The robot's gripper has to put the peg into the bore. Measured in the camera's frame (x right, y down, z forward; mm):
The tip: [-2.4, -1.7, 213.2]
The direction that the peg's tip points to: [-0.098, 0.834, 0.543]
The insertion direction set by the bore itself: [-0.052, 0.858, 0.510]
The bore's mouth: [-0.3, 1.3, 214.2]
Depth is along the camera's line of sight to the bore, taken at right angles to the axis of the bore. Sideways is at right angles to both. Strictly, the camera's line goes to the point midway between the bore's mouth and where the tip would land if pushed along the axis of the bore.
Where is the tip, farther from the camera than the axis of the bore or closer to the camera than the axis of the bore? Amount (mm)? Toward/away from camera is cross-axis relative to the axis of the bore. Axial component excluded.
Farther, 0.7 mm
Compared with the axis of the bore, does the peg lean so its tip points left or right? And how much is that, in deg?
Left, 3°
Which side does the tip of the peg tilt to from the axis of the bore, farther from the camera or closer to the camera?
Farther
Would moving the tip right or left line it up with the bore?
Right
